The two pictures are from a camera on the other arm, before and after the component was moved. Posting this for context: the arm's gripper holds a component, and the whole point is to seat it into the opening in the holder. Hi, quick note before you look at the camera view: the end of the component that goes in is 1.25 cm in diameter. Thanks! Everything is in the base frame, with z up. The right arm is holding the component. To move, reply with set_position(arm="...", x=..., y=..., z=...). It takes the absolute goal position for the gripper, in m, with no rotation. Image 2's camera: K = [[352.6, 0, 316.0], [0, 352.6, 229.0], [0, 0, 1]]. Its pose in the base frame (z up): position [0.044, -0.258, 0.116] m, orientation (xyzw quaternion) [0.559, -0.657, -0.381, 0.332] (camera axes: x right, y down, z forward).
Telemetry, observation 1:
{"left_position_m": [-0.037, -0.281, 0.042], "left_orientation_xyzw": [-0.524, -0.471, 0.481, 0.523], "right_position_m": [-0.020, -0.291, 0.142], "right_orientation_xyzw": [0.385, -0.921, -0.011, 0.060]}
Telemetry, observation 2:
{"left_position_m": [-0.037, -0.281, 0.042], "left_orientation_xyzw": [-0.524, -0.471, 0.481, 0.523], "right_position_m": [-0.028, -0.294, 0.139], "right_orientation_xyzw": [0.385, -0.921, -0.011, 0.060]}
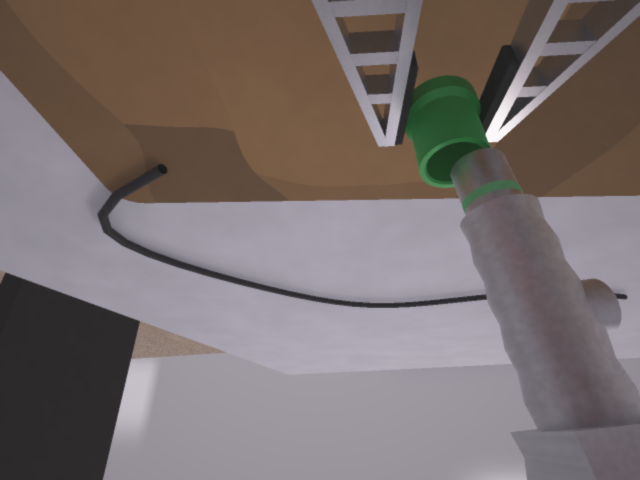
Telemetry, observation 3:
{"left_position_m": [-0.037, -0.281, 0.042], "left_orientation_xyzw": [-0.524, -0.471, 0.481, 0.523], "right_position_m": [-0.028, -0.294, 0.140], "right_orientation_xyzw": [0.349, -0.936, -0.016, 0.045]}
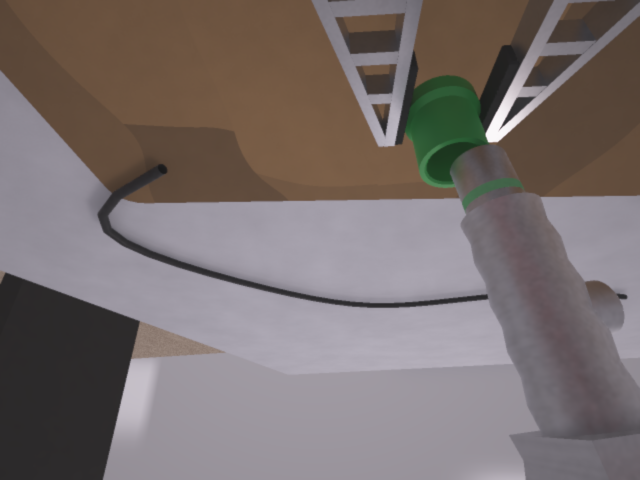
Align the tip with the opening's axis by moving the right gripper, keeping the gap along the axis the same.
set_position(arm="right", x=-0.031, y=-0.290, z=0.140)
